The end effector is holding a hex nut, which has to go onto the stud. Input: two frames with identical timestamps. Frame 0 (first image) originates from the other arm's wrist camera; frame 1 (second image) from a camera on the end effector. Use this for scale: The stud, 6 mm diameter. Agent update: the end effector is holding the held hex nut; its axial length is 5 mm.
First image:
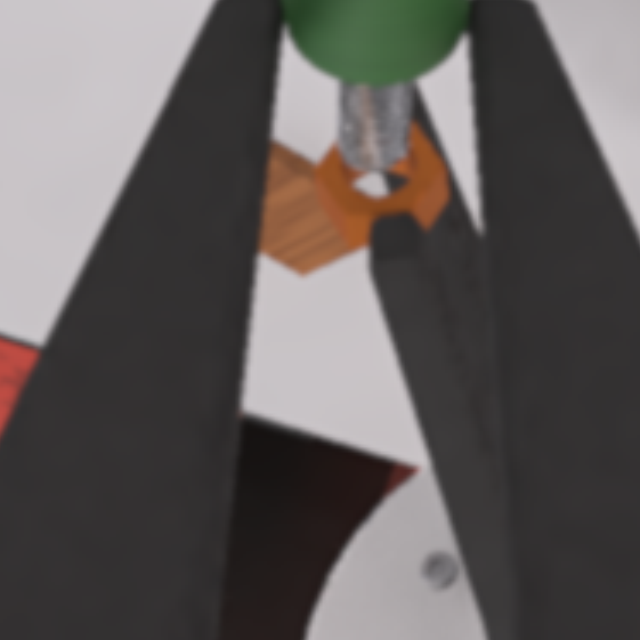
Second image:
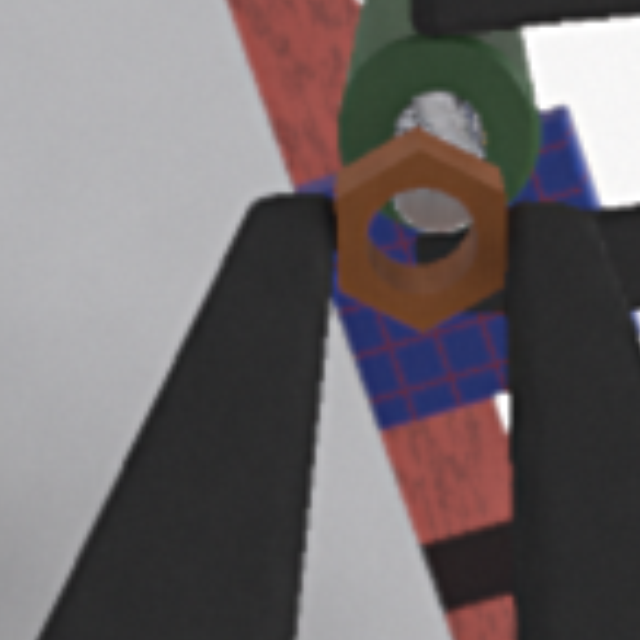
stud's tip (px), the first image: (373, 143)
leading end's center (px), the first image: (379, 164)
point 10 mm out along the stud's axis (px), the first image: (372, 211)
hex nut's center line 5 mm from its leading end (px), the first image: (383, 200)
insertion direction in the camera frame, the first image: [0.03, -0.67, -0.74]
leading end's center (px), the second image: (418, 214)
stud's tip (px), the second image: (438, 187)
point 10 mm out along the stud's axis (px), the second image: (438, 226)
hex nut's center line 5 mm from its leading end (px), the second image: (421, 241)
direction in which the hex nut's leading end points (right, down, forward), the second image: [-0.07, -0.27, 0.96]
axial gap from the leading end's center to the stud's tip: 4.8 mm
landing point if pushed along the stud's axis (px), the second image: (418, 196)
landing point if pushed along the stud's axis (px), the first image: (379, 131)

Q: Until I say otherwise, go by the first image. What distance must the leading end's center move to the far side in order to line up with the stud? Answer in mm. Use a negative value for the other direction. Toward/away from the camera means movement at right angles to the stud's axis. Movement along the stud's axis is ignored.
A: -1.2

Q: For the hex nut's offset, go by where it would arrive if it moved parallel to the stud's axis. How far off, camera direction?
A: 1.2 mm too far from the camera.

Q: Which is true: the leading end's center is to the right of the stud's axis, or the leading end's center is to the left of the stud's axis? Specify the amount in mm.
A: 0.5 mm right

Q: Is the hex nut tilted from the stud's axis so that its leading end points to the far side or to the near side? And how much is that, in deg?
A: 3° to the far side
